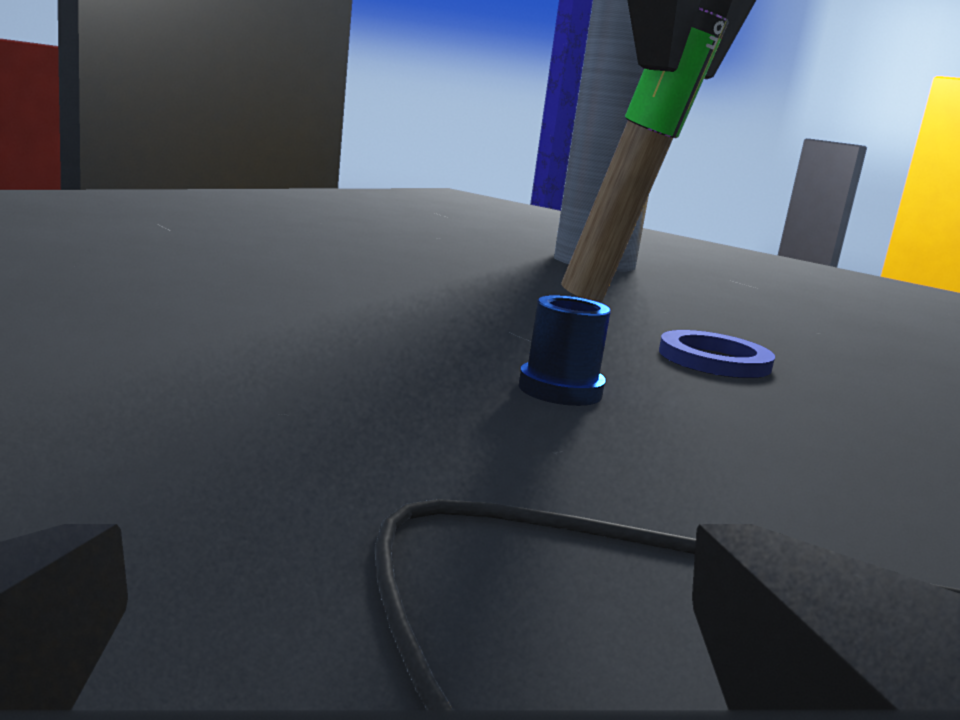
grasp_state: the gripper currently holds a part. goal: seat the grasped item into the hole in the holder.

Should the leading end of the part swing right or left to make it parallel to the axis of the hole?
right
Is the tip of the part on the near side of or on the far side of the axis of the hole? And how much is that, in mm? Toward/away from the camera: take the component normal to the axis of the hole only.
far side, 3.5 mm
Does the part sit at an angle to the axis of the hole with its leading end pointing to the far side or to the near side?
far side
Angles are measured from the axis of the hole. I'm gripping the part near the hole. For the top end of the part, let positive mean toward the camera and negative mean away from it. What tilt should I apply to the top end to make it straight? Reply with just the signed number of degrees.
-5
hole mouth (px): [574, 304]
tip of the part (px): [582, 291]
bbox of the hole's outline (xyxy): [550, 298, 598, 310]
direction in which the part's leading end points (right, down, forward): [-0.33, 0.86, 0.39]
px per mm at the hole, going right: 3.3
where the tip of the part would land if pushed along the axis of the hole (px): [580, 302]
